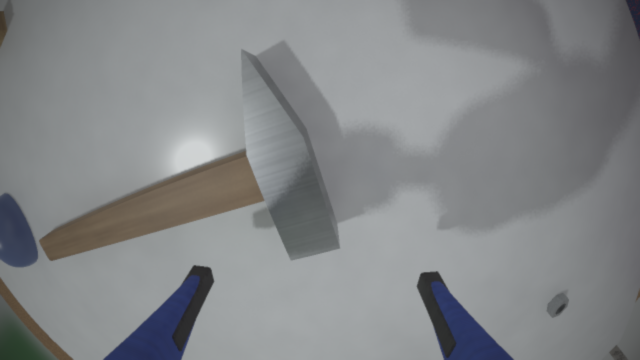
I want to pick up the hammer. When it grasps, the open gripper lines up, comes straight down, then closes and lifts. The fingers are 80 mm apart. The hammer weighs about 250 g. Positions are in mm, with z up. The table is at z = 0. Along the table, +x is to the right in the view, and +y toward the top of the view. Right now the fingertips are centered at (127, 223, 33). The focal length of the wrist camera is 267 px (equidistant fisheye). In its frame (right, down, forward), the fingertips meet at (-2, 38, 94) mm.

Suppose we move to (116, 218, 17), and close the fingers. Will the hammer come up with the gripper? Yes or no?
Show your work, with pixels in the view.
Open fingertips: (206, 261) and (384, 269)
Their height above the table: 17 mm
Way in: clear.
Between the pads: nothing. They close 4 mm to the side of it.
Answer: No
